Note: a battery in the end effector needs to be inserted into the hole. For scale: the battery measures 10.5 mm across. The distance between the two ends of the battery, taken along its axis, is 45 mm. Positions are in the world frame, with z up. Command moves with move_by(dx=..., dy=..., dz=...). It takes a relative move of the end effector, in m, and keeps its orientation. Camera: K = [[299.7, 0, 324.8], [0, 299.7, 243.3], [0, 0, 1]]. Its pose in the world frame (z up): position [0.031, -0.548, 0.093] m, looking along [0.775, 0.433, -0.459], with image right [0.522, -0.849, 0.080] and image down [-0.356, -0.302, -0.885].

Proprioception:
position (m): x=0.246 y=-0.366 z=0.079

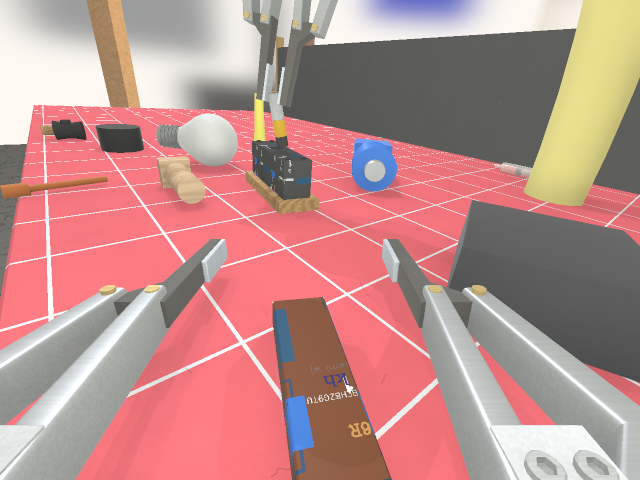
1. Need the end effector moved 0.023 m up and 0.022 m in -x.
move_by(dx=-0.022, dy=0.000, dz=0.023)
